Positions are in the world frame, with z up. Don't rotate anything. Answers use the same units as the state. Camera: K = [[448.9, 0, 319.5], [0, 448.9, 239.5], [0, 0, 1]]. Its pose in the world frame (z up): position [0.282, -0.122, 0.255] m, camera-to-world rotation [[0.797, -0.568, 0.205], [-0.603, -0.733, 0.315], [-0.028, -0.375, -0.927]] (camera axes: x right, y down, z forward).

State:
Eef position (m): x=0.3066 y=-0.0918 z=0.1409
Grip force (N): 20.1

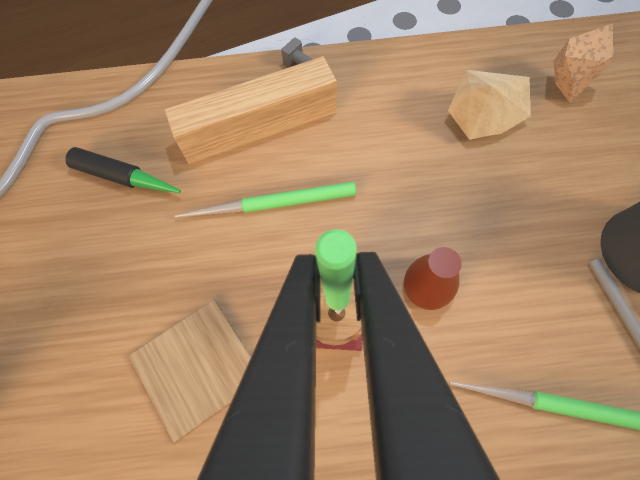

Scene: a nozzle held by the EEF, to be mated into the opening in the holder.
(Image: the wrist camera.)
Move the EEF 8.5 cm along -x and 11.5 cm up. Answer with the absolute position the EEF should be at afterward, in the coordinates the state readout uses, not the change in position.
x=0.2216 y=-0.0918 z=0.2559
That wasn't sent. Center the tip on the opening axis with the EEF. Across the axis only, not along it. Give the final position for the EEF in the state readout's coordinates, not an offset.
x=0.3061 y=-0.0914 z=0.1409
